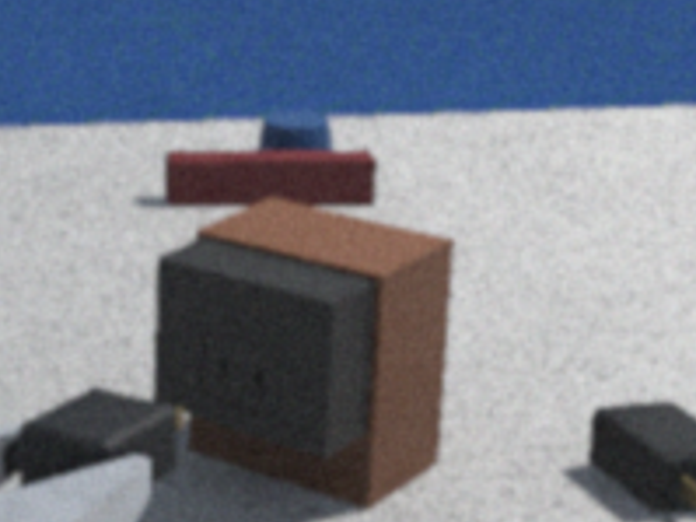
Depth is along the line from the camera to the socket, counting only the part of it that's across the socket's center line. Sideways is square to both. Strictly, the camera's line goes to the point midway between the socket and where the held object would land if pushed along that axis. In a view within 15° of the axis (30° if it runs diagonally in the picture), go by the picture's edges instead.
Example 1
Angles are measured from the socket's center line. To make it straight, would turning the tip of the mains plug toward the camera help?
Yes
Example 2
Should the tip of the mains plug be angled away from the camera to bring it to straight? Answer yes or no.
no
